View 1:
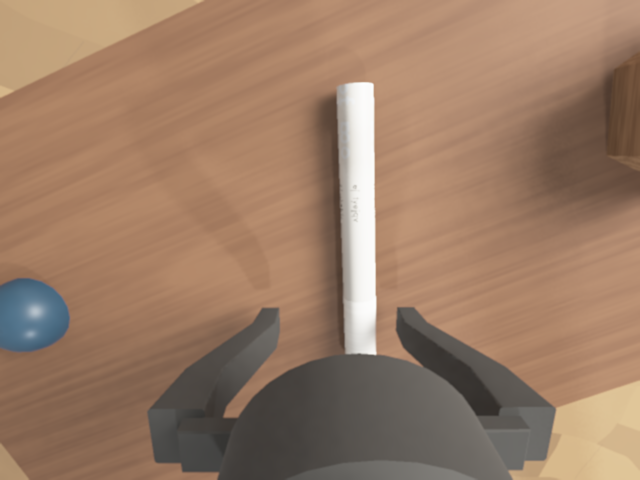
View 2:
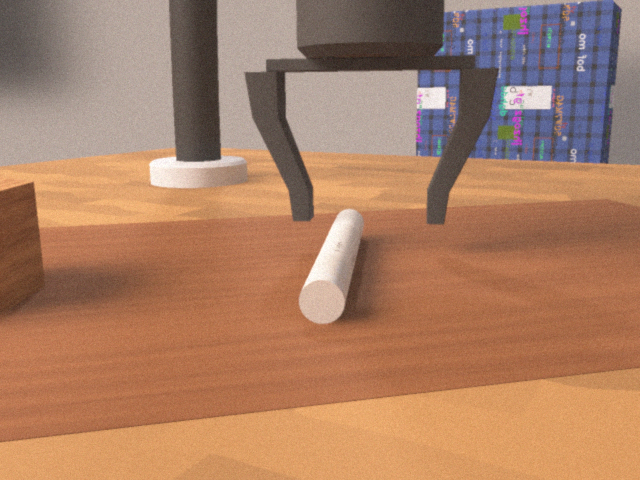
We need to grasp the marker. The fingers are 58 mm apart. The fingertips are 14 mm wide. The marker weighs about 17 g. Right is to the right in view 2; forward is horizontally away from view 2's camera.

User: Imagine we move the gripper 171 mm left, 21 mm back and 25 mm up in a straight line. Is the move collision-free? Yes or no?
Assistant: Yes
